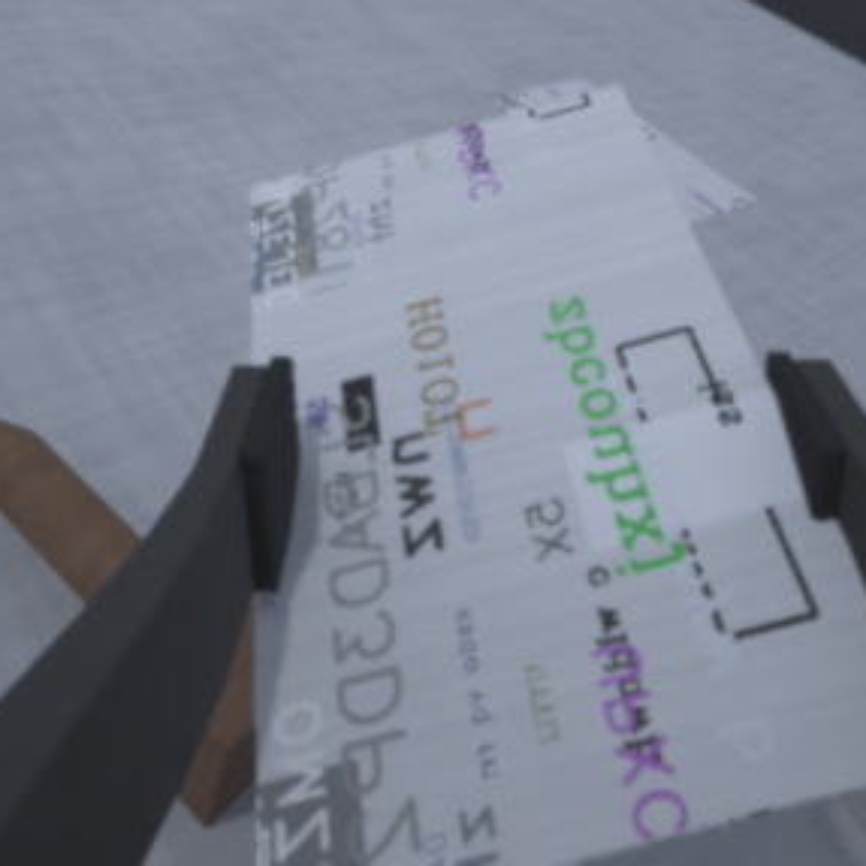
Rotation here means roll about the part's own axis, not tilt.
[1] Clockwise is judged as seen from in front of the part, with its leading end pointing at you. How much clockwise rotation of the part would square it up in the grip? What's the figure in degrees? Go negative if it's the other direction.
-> -11.9

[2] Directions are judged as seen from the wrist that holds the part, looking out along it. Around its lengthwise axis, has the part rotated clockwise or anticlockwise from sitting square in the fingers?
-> anticlockwise

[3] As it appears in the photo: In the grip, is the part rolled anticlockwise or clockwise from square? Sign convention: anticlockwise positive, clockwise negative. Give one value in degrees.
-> +11.9

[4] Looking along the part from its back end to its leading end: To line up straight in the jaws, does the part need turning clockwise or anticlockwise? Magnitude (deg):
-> 11.9° clockwise
